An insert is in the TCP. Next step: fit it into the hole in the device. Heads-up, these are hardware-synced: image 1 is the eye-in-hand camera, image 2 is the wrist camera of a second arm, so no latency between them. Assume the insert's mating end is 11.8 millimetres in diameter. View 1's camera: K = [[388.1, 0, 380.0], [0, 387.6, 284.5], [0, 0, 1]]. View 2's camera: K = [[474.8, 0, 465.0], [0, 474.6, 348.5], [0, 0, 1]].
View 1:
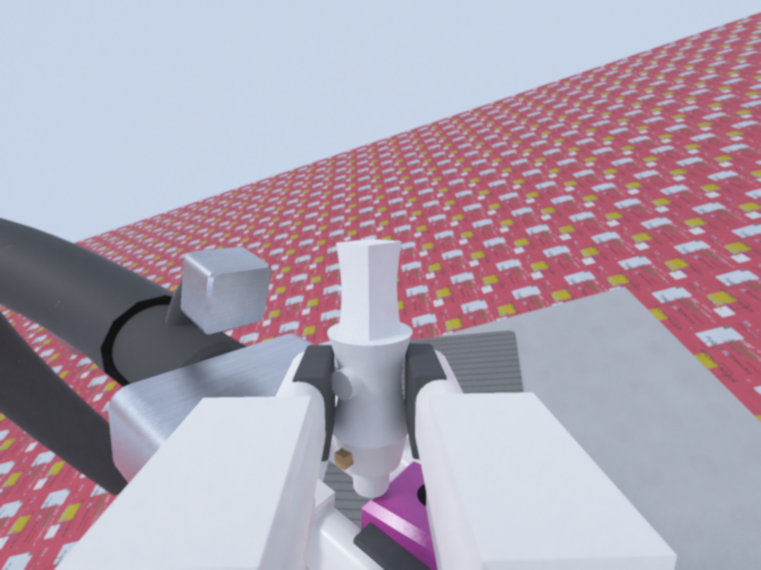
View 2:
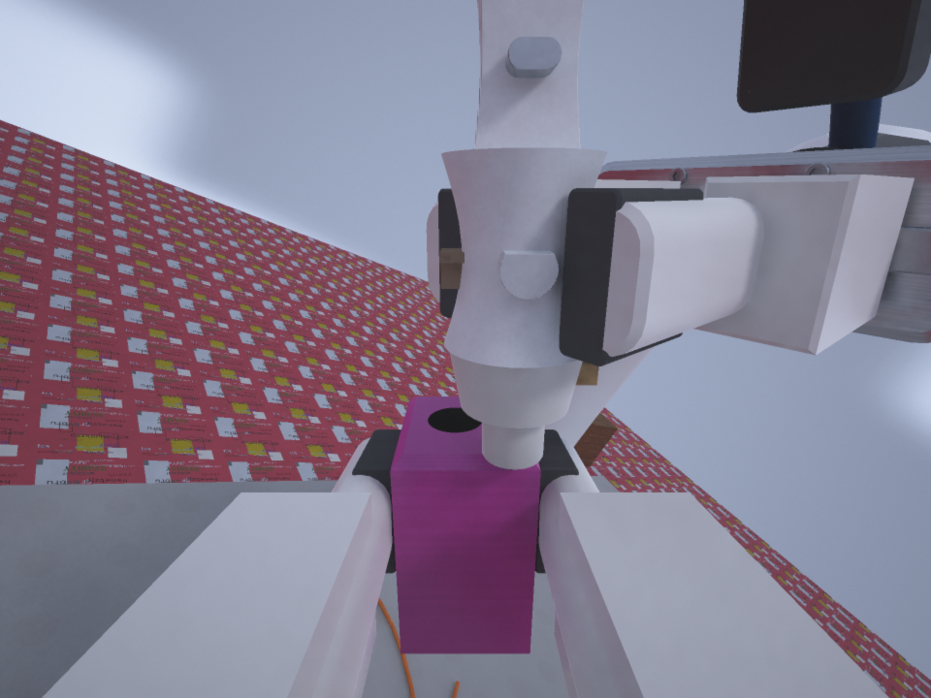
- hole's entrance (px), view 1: (436, 495)
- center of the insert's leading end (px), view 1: (371, 485)
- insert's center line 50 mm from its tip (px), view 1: (370, 341)
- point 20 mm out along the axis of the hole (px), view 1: (437, 440)
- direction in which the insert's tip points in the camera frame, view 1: [0.00, 0.98, 0.20]
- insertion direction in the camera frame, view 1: [0.00, 0.98, 0.20]
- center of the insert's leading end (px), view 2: (512, 453)
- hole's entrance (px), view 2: (455, 419)
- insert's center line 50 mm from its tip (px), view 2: (521, 178)
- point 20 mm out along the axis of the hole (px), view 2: (454, 336)
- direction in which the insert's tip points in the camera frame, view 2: [0.00, 0.95, 0.32]
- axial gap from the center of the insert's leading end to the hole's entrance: 2.0 mm
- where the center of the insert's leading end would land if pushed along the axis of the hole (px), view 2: (511, 462)
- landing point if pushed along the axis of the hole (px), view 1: (371, 490)

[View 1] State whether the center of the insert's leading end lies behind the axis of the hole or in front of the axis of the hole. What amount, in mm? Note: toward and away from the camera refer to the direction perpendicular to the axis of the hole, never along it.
behind, 0.8 mm

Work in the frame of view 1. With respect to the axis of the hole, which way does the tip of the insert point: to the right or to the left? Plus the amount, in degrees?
0°

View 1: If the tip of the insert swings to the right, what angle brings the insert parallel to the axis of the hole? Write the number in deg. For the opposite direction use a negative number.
0

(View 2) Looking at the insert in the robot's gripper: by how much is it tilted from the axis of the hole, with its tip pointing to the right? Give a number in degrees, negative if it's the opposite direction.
0
